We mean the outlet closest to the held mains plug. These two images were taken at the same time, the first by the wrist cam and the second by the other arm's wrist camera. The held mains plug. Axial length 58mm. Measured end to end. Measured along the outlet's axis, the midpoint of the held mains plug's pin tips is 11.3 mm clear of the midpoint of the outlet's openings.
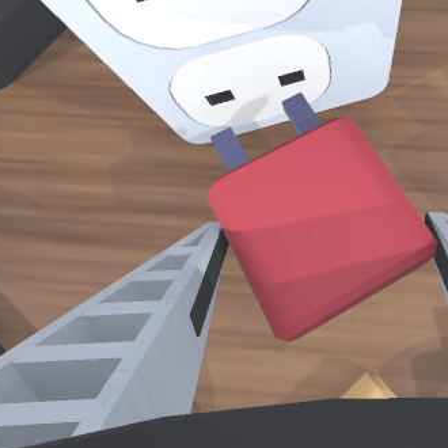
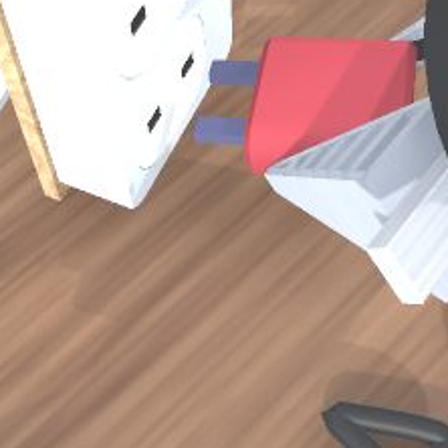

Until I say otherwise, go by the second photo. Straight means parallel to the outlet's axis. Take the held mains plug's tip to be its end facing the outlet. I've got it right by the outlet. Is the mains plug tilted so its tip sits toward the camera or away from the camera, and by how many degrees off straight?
Tip toward the camera, 4°
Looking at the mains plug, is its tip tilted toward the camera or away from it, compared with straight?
toward
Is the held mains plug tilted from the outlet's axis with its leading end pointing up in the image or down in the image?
Down
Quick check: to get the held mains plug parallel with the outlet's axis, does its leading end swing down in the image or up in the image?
Up
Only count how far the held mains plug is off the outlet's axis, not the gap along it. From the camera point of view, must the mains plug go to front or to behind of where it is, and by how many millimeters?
To behind, 4 mm
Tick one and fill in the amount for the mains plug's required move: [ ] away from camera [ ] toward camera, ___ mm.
Away from camera, 4 mm
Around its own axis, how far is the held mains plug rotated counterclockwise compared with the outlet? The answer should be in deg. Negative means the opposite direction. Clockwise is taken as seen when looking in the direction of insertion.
-2
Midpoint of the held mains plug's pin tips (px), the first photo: [257, 117]
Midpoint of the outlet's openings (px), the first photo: [256, 88]
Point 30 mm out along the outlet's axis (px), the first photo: [280, 180]
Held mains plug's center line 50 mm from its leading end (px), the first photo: [345, 268]
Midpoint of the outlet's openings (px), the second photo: [171, 92]
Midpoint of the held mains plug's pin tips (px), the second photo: [203, 99]
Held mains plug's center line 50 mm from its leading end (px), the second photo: [381, 109]
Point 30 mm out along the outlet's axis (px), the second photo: [265, 123]
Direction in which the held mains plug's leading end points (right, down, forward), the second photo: [-0.97, -0.07, 0.25]
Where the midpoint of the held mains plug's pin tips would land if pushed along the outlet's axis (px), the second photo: [167, 88]
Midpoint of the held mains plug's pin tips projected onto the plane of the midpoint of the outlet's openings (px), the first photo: [248, 82]
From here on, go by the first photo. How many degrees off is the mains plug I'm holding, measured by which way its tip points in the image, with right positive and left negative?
-13°
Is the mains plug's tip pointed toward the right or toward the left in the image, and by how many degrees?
Toward the left, 13°
